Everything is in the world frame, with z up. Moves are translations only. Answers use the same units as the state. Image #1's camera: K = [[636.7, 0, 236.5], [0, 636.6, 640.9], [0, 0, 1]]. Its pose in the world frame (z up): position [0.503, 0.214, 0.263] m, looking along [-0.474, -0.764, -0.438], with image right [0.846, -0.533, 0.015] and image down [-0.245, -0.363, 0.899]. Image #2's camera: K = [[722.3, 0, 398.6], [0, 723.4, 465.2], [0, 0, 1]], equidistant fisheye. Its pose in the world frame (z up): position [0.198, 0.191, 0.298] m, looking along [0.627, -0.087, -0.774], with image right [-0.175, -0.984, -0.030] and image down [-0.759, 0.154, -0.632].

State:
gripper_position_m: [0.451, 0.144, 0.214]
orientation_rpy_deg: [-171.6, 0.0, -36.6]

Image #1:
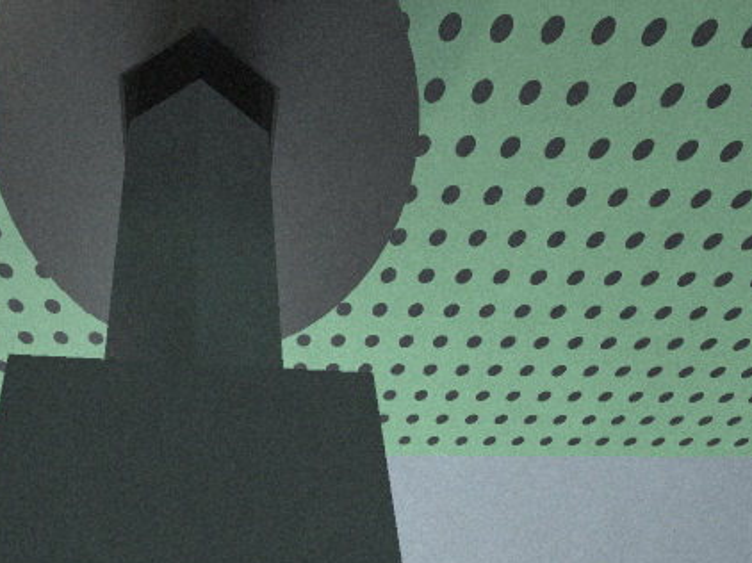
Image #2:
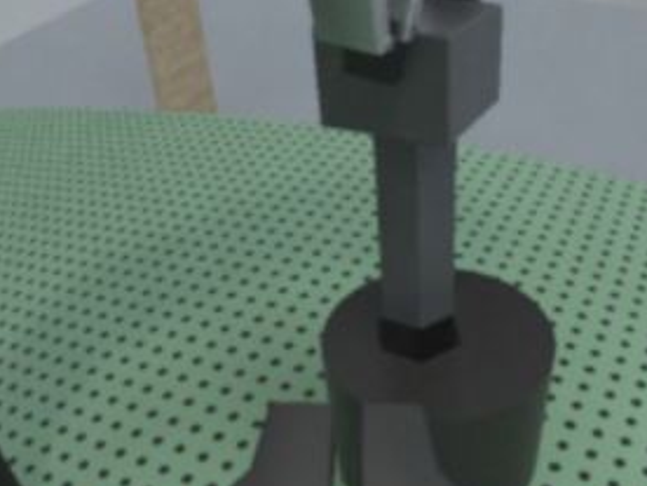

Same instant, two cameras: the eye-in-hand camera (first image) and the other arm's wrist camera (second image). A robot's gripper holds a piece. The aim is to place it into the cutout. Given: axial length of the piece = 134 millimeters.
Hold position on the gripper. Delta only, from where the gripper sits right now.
[0.000, 0.000, 0.000]

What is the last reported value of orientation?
[-171.6, 0.0, -36.6]
